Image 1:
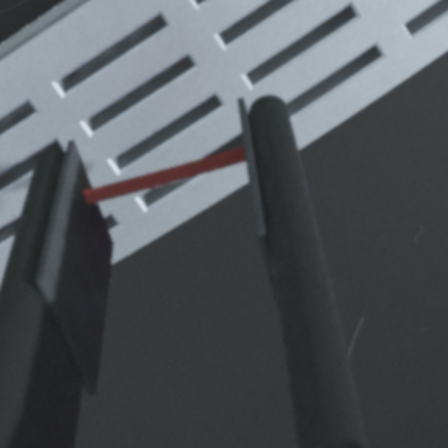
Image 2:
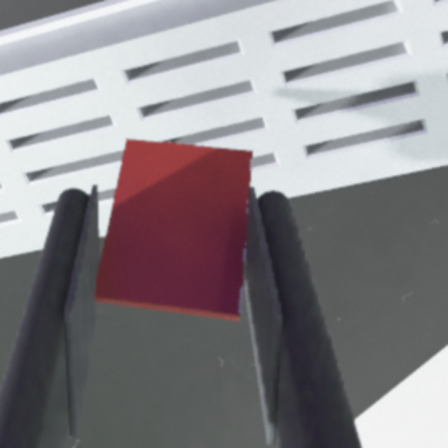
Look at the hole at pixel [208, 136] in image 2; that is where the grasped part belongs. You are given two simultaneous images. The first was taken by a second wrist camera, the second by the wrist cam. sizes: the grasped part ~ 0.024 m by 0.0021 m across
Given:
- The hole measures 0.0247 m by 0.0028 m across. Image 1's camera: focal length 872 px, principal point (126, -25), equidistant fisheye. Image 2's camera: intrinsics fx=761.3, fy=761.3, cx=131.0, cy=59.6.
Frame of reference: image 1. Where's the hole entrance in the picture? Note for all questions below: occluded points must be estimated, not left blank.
(139, 94)

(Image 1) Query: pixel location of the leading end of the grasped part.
(172, 176)

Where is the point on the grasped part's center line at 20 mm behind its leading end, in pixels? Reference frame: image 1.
(169, 176)

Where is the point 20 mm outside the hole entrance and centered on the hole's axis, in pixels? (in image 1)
(133, 124)

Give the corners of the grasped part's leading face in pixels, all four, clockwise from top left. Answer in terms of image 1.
(104, 188), (236, 152), (239, 163), (107, 200)

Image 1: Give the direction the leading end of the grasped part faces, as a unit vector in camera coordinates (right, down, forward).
[0.07, 0.23, 0.97]

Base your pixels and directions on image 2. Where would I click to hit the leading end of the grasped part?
(189, 146)

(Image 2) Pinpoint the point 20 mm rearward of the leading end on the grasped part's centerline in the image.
(175, 242)

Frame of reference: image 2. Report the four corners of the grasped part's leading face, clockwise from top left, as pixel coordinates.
(126, 137), (253, 149), (253, 156), (127, 143)

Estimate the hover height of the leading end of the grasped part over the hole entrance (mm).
19.8 mm

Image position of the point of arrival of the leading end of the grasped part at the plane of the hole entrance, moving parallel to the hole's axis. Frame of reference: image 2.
(192, 92)

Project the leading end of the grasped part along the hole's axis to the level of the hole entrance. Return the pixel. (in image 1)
(173, 142)

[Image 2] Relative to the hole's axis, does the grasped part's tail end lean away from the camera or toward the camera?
away

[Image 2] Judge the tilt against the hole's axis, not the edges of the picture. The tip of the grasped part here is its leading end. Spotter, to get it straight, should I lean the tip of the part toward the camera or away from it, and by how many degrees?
Away from the camera, 20°

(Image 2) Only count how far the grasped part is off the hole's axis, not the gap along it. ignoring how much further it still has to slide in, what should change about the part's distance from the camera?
make it farther

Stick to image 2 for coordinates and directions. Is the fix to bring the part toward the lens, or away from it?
Away from the lens, 11.1 mm.

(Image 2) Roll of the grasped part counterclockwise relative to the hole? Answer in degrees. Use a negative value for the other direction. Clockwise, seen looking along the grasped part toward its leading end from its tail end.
-18

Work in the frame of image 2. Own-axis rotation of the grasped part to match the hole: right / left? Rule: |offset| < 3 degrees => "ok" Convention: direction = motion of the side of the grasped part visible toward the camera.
left

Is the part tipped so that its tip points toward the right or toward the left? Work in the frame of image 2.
Its tip points toward the right.

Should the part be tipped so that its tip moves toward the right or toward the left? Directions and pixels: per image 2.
Its tip should move toward the left.

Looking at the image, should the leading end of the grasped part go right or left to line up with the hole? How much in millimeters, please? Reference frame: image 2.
right, 3.9 mm
